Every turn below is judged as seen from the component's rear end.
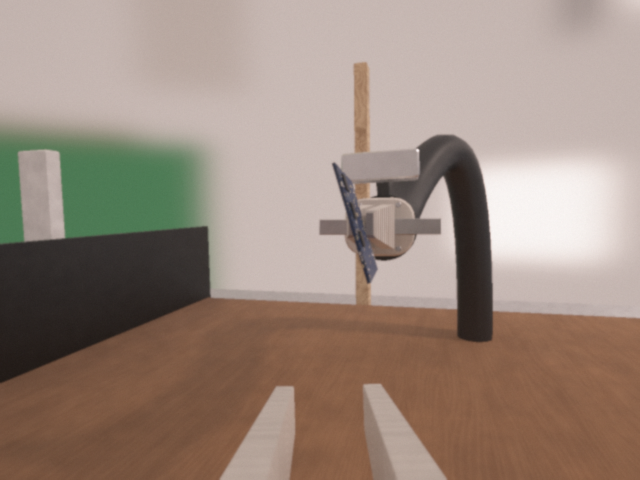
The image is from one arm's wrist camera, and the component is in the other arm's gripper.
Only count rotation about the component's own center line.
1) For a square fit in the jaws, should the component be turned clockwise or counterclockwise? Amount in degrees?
16° counterclockwise

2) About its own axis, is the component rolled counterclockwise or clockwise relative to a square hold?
Clockwise
